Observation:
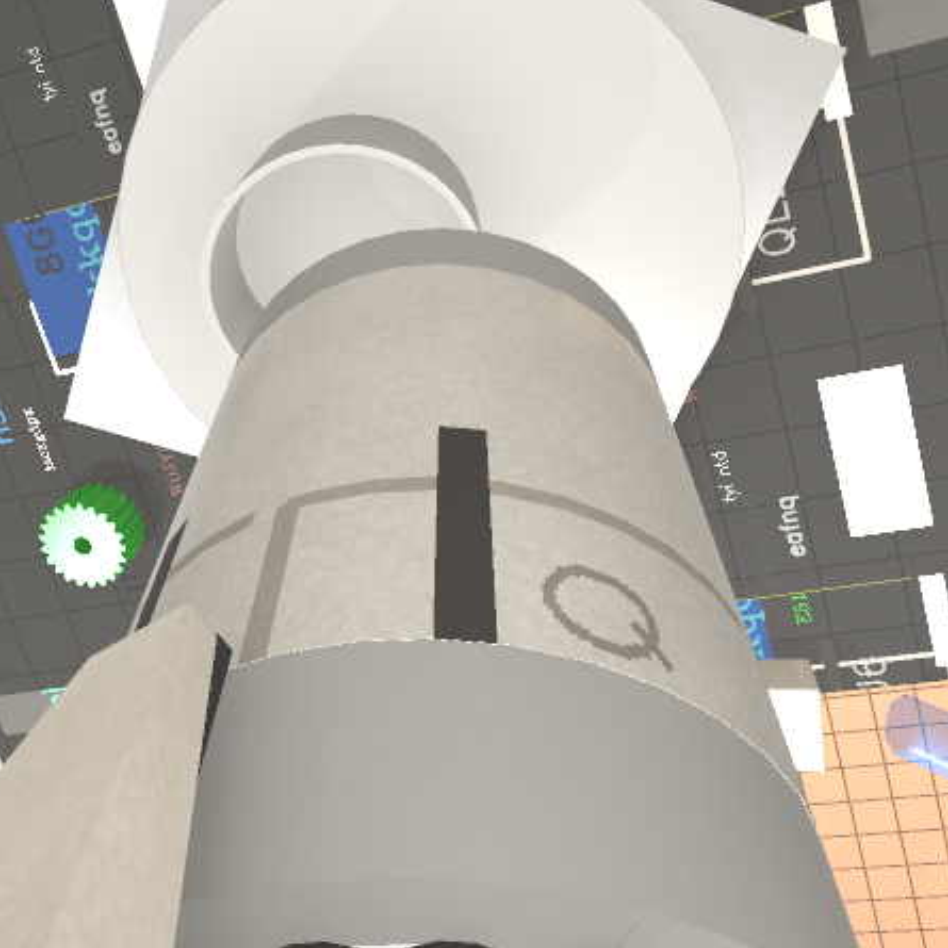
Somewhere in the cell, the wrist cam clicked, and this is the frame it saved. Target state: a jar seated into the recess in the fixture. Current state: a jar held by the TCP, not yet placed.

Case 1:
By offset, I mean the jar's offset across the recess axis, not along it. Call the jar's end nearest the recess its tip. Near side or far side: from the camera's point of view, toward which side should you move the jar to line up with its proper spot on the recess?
Far side
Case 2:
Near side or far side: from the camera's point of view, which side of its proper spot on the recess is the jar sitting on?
Near side
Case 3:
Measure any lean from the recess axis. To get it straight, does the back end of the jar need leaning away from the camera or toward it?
Toward the camera
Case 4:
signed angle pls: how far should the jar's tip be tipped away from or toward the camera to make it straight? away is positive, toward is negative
+8°
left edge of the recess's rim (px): [209, 270]
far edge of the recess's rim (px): [333, 405]
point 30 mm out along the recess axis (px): [332, 338]
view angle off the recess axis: 22 degrees
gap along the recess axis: 78.1 mm
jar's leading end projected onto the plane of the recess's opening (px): [435, 242]
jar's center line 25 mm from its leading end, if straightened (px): [447, 511]
